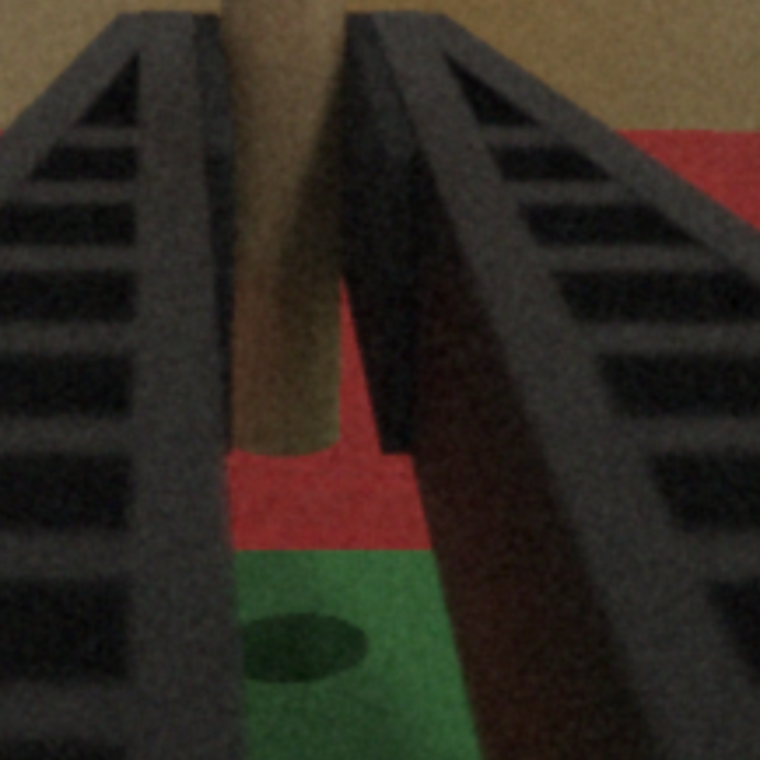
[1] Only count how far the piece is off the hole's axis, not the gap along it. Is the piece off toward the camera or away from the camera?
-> toward the camera
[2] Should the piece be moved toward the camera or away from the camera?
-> away from the camera
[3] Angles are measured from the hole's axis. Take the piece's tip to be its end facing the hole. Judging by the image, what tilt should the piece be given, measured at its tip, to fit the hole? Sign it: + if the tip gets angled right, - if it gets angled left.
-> 4°
